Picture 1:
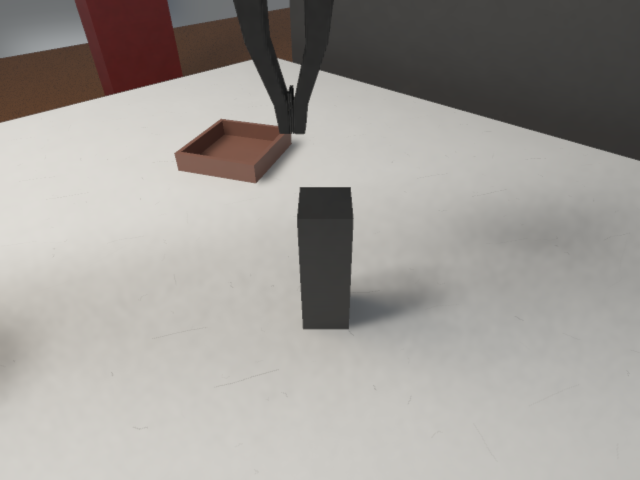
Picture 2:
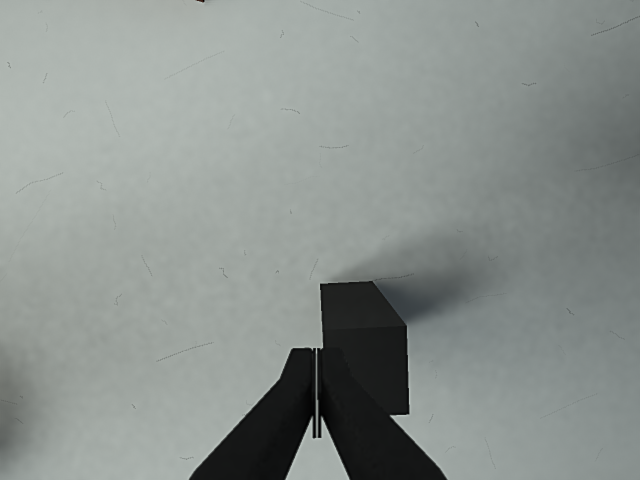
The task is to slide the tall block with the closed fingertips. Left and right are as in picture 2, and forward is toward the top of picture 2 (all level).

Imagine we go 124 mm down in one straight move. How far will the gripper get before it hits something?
About 39 mm
